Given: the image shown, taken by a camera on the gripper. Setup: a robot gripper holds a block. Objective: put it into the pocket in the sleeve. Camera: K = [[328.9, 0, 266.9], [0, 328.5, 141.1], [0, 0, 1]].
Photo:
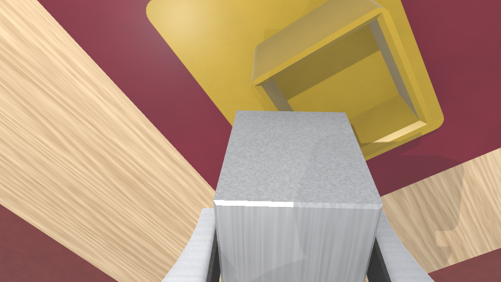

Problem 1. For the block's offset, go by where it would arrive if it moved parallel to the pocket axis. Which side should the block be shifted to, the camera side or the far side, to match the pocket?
The camera side, 18 mm.
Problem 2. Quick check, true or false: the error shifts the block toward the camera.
False
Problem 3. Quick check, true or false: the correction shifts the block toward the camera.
True
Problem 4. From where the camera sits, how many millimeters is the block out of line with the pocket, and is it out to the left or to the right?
28 mm, to the left
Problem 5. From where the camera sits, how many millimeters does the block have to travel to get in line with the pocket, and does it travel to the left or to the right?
28 mm, to the right
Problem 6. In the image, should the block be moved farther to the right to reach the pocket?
Yes
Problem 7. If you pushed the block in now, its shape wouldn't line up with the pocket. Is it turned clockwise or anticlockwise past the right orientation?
It's turned clockwise past it.
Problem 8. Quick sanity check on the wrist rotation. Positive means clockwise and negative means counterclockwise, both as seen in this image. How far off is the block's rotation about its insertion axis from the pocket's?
32°
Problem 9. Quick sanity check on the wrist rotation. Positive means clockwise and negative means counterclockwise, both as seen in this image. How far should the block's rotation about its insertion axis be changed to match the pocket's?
-32°
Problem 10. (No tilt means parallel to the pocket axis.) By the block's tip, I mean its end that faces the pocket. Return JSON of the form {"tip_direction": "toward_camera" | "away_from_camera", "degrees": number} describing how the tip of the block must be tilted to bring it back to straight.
{"tip_direction": "toward_camera", "degrees": 3}
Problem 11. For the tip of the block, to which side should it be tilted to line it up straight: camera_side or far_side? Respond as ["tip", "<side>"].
["tip", "camera_side"]
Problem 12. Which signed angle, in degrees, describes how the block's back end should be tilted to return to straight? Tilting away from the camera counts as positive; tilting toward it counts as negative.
+3°
